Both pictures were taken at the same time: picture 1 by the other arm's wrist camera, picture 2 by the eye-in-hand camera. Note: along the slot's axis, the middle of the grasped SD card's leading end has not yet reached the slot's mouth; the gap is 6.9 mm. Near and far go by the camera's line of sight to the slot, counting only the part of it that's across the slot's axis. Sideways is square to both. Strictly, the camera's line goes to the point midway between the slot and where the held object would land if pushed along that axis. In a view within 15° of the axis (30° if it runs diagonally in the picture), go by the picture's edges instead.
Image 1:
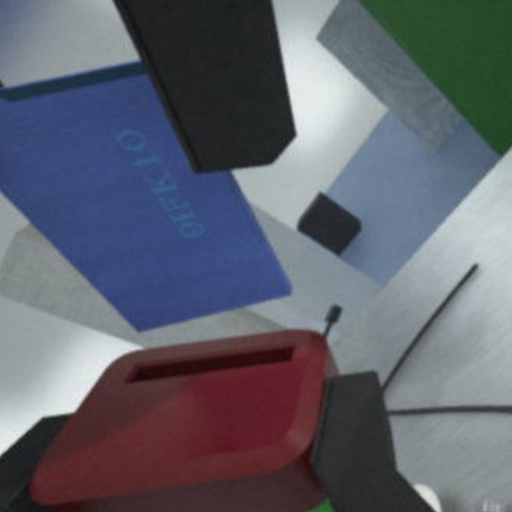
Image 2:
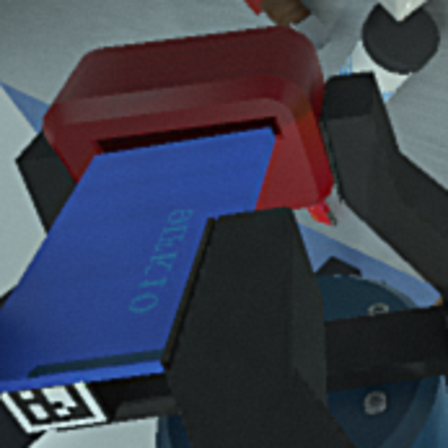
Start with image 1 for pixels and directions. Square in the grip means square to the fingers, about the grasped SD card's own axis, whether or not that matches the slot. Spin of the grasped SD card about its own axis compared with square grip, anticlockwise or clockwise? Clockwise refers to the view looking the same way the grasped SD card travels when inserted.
anticlockwise
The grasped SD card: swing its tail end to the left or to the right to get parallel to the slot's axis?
right
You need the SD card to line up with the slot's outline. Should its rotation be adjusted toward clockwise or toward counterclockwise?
It should be adjusted toward clockwise.
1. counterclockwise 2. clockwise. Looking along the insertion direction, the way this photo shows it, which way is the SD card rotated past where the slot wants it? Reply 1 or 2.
1
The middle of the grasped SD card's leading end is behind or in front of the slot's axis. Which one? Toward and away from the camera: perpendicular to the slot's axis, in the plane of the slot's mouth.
behind
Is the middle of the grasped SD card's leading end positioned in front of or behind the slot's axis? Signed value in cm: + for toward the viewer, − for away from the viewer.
-0.2
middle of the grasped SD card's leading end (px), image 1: [217, 310]
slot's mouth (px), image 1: [212, 361]
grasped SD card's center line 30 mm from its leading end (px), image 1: [63, 100]
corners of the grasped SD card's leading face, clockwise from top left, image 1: [143, 324], [293, 288], [292, 295], [138, 333]
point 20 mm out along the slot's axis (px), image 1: [136, 257]
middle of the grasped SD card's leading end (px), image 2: [185, 146]
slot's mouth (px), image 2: [188, 139]
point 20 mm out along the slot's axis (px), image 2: [150, 248]
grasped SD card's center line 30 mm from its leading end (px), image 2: [89, 357]
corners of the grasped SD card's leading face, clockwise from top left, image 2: [95, 154], [270, 126], [275, 138], [104, 165]
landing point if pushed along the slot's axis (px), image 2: [197, 114]
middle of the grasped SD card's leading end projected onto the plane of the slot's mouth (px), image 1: [236, 340]
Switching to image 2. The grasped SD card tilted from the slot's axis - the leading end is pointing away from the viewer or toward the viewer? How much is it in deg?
toward, 2°
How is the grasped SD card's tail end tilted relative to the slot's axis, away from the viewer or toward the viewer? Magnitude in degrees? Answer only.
away, 2°
